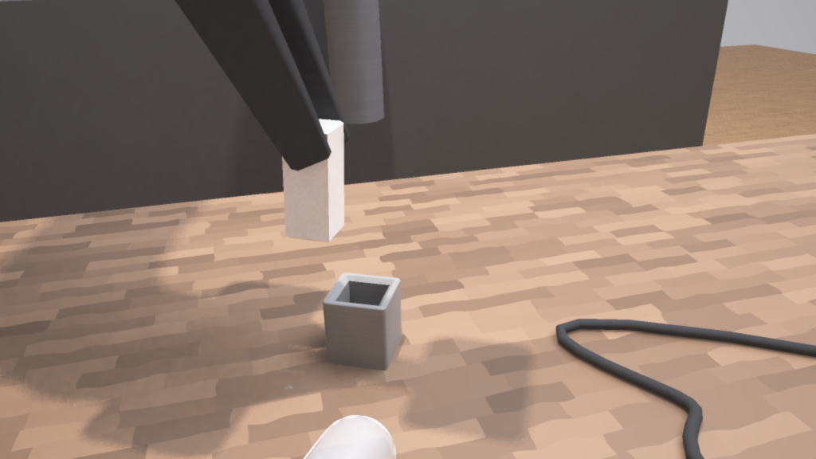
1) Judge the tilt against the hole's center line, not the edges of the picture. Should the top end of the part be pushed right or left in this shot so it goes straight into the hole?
Left.
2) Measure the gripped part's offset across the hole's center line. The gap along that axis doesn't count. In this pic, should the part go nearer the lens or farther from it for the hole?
Farther
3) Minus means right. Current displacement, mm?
16.5 mm
